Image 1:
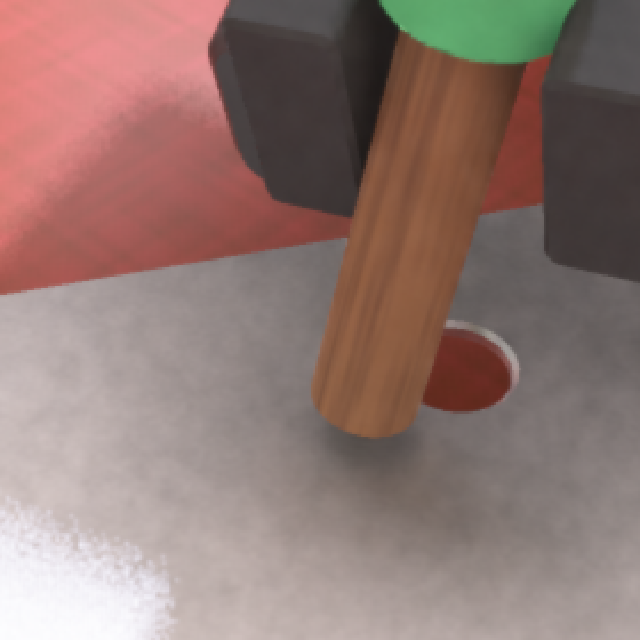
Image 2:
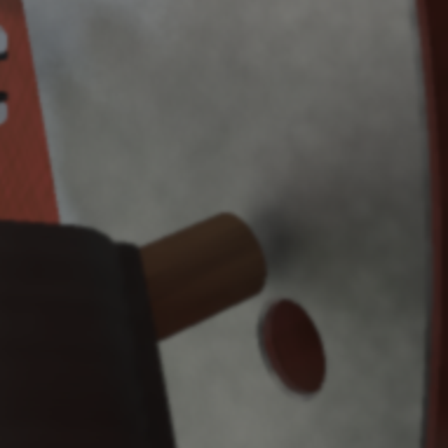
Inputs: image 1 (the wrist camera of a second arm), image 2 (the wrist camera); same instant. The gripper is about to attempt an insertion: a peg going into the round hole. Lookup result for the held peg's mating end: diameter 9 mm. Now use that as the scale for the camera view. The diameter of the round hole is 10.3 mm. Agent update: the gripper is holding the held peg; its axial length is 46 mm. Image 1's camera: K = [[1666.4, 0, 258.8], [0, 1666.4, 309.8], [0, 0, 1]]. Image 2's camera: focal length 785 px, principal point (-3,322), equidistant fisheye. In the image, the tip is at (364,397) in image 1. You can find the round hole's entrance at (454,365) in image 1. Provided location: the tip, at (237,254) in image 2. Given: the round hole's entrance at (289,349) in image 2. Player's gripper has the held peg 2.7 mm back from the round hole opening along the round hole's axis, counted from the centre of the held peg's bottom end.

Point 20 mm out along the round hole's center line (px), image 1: (484,185)
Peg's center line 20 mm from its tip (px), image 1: (418,206)
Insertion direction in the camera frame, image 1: [-0.04, 0.72, 0.69]
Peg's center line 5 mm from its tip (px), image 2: (198,272)
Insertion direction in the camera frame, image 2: [0.93, -0.26, 0.26]
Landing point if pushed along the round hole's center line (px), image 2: (259,248)
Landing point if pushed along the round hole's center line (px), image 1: (361,420)
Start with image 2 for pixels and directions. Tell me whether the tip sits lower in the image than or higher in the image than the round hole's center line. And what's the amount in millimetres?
Higher, 10.7 mm
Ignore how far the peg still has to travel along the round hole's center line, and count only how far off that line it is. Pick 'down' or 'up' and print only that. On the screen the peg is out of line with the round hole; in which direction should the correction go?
down
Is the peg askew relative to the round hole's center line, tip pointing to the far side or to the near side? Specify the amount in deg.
Near side, 3 deg
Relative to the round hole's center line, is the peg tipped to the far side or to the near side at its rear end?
Far side
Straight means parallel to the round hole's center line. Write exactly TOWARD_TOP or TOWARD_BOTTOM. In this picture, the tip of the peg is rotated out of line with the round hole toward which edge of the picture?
TOWARD_TOP
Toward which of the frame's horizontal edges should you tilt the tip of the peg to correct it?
Toward the bottom edge
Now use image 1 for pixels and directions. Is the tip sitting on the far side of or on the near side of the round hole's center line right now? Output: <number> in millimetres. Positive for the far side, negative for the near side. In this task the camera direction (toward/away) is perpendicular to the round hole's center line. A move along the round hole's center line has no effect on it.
-8.0
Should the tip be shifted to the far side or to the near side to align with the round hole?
Far side
